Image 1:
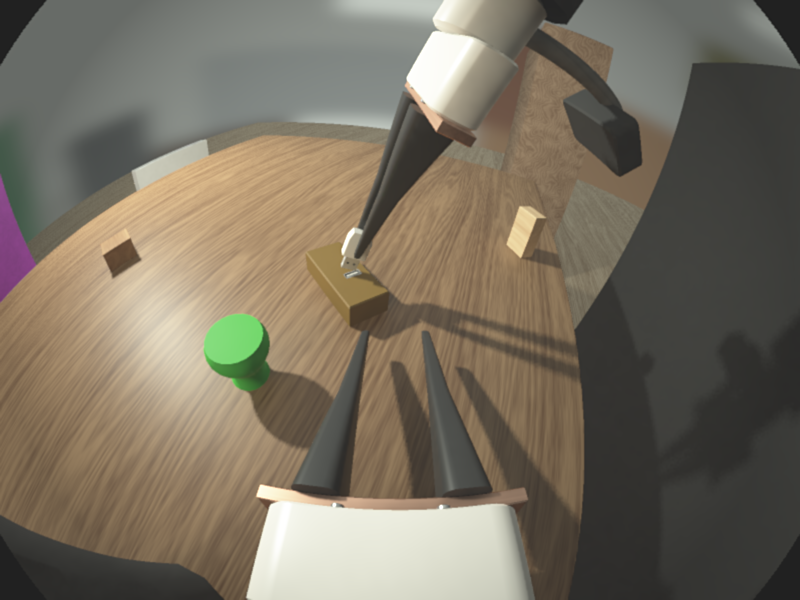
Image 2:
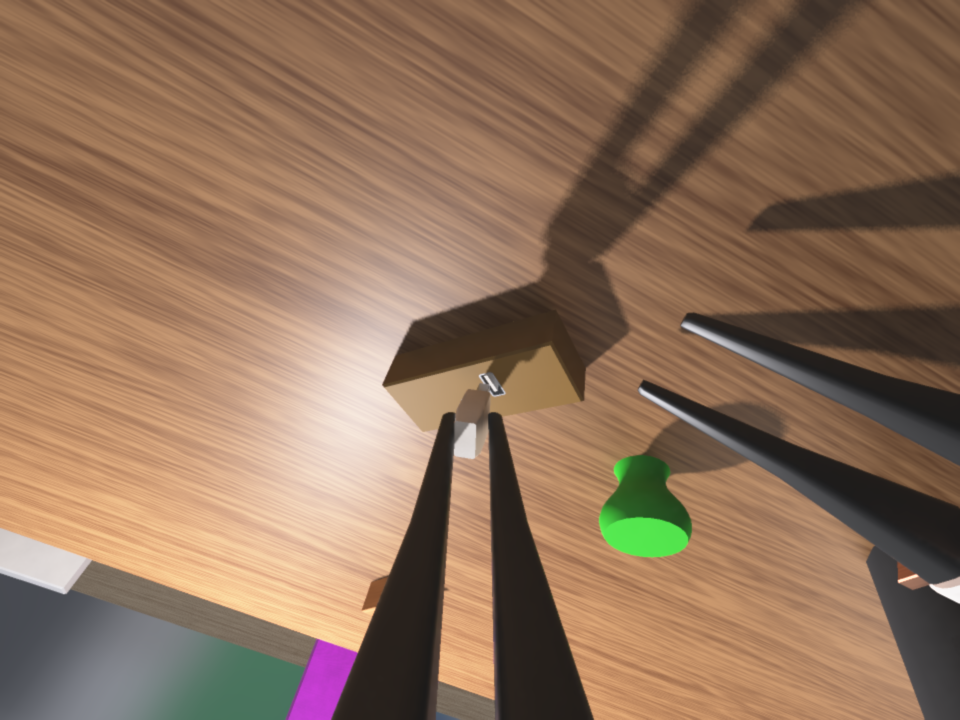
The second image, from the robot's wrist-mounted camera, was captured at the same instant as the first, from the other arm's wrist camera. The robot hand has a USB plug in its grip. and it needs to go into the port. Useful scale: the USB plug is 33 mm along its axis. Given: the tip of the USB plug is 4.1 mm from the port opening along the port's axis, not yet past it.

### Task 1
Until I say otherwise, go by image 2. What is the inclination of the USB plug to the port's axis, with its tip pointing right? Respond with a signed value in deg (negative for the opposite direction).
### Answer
5.0
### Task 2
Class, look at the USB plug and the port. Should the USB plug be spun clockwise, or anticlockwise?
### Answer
anticlockwise
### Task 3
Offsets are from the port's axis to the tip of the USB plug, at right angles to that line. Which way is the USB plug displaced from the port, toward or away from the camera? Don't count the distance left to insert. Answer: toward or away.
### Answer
away
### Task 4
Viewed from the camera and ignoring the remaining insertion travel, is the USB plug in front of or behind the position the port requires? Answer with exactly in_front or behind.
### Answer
behind
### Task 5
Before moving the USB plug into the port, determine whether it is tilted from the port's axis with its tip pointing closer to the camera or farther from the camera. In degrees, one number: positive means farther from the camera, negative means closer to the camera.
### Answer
18.9
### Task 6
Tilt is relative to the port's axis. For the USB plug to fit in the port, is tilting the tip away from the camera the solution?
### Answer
No
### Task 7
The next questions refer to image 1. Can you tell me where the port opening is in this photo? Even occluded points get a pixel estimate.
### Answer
(352,273)
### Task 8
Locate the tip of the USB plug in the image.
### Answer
(348,267)
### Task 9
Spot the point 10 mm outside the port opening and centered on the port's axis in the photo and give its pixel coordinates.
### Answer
(352,263)
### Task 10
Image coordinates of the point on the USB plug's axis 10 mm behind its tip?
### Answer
(352,257)
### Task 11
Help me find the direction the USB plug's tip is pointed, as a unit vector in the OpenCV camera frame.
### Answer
[-0.42, 0.72, 0.55]
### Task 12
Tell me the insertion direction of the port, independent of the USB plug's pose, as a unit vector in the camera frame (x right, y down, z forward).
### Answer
[-0.11, 0.73, 0.68]
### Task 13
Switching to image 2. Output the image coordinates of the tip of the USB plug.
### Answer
(484,396)
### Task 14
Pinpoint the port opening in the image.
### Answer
(492,384)
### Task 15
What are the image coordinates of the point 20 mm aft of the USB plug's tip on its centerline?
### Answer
(473,421)
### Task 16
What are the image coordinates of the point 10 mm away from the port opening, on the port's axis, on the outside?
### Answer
(488,402)
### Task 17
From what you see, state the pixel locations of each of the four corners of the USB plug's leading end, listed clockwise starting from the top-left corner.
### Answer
(479,382), (490,384), (488,409), (478,407)
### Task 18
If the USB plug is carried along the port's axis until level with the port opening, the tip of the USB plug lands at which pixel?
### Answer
(486,389)
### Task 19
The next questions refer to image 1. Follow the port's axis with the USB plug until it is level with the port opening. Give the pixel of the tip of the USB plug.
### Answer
(348,271)
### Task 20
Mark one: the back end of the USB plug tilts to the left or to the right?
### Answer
right
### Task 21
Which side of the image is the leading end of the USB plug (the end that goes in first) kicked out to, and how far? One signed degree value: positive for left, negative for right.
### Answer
19.3°
